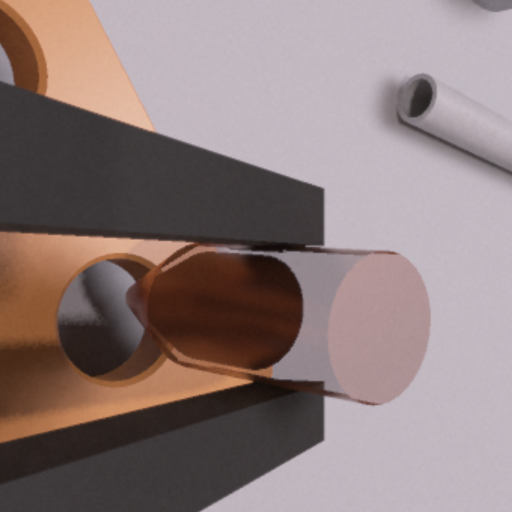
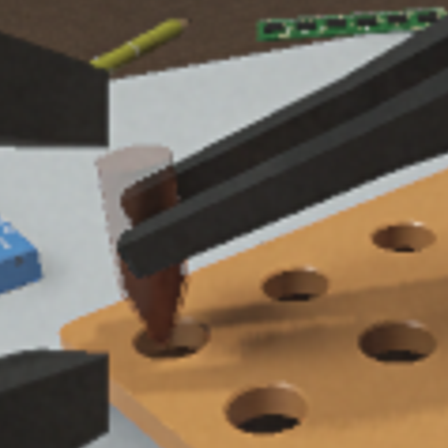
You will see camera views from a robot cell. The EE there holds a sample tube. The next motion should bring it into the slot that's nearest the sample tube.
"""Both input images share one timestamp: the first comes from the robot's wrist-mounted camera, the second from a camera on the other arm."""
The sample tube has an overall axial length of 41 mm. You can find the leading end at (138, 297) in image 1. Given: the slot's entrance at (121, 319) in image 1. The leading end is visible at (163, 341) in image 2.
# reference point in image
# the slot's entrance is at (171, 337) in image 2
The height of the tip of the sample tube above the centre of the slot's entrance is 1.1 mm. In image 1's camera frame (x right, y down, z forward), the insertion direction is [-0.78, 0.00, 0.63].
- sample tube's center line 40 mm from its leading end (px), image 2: (134, 162)
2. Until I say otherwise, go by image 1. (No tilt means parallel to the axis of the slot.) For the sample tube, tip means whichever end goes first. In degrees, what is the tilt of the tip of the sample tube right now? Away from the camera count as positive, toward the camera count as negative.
-2°
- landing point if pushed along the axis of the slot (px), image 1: (134, 296)
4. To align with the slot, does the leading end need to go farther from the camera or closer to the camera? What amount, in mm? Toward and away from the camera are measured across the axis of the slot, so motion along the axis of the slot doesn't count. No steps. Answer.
closer, 1.4 mm
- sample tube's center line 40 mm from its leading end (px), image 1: (375, 327)
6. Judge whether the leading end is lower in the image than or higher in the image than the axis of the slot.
higher
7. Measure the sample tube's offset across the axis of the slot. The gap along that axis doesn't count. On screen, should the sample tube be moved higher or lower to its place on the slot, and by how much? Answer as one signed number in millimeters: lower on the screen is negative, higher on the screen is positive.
-3.0 mm
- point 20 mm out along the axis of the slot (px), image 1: (218, 326)
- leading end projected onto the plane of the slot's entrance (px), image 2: (163, 346)
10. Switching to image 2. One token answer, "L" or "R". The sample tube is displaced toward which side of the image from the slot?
L
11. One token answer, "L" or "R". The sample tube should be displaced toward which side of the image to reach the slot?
R
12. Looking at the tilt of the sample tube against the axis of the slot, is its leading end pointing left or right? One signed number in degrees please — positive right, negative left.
1
